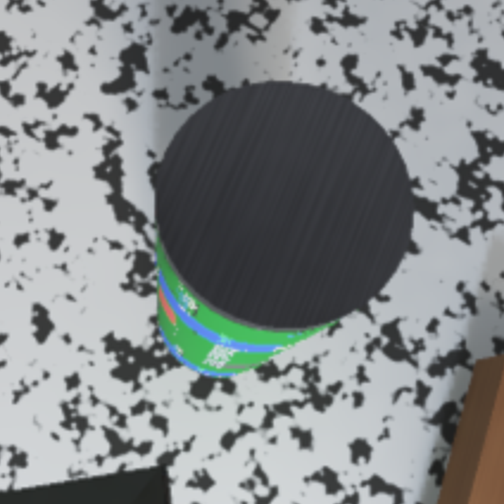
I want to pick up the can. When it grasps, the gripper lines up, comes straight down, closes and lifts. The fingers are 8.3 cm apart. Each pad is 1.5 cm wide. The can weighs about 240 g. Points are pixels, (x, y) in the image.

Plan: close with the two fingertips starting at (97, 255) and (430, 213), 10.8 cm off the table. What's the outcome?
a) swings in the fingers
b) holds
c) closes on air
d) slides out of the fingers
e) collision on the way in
b
